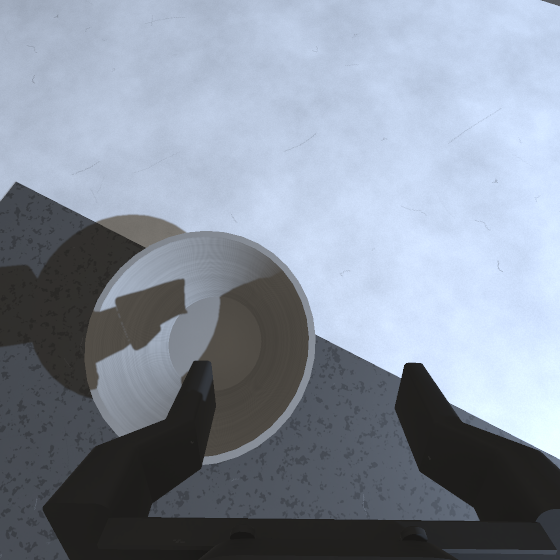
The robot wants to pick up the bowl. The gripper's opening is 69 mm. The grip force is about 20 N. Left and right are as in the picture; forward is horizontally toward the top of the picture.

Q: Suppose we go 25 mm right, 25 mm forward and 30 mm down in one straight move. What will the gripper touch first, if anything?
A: Nothing
